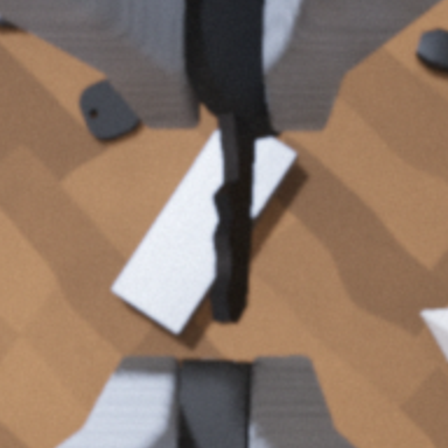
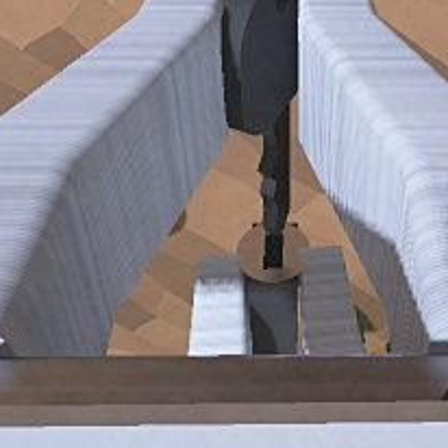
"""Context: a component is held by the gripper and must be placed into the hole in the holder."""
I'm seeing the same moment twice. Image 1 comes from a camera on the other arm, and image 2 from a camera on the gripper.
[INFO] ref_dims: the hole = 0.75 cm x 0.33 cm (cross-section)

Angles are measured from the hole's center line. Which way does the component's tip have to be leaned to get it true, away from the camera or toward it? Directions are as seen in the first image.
Away
